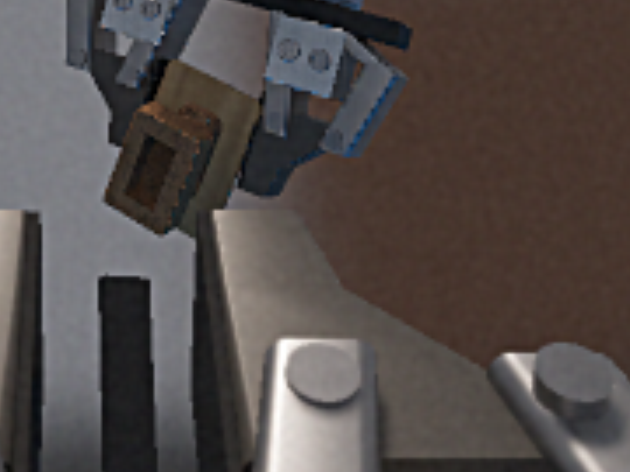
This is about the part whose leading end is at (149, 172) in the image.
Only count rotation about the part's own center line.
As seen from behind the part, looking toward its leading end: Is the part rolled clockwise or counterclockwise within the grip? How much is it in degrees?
Counterclockwise, 10°
